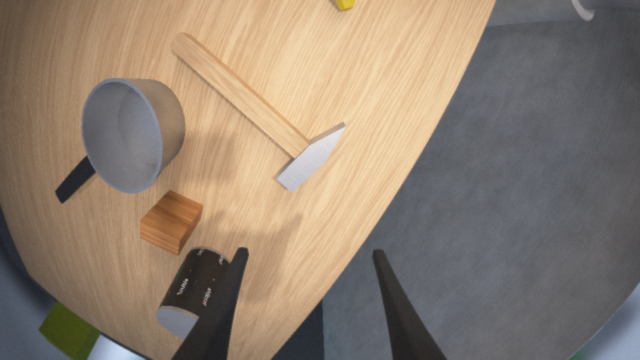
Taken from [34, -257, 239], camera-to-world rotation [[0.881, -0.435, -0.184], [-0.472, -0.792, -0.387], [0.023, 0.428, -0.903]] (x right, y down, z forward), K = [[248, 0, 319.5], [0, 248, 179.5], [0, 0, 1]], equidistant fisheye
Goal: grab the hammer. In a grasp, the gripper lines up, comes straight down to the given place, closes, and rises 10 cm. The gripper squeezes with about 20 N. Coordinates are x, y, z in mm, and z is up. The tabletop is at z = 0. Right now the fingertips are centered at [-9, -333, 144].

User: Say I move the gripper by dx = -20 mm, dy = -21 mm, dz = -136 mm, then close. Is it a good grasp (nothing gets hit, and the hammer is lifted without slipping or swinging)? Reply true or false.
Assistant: false
